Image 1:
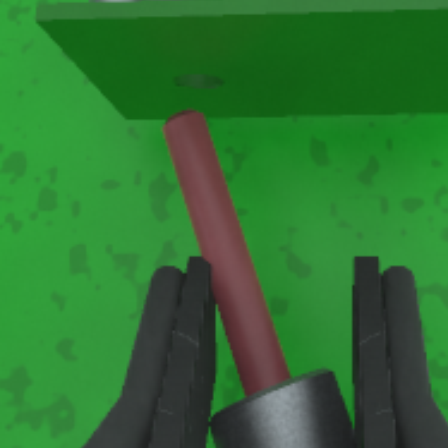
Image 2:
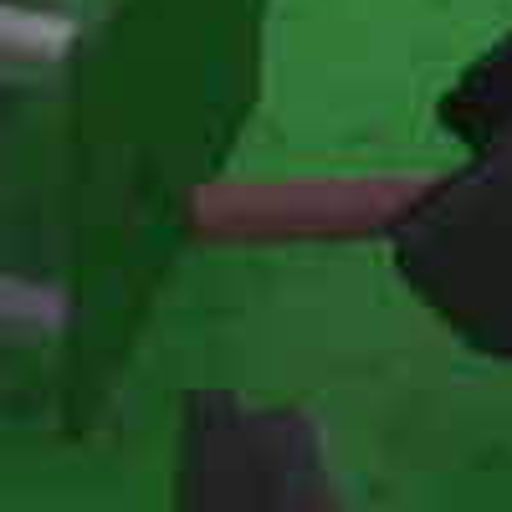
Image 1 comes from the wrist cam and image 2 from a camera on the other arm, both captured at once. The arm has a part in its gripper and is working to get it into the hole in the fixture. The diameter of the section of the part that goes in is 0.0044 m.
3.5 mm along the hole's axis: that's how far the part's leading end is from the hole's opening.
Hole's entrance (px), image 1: (197, 81)
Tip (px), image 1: (180, 116)
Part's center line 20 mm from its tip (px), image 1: (245, 315)
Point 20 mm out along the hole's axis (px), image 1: (186, 291)
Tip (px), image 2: (181, 215)
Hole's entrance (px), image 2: (140, 189)
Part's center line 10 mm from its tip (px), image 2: (329, 210)
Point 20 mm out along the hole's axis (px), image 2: (427, 248)
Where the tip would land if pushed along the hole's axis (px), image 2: (133, 205)
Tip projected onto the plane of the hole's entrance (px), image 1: (182, 82)

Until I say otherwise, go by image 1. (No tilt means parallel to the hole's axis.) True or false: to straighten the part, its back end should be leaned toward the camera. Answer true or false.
false

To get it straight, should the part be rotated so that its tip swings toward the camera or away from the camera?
Toward the camera

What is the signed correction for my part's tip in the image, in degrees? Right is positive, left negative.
20°

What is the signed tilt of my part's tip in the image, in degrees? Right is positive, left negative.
-20°

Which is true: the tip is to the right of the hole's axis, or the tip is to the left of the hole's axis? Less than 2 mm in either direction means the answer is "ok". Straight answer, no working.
ok
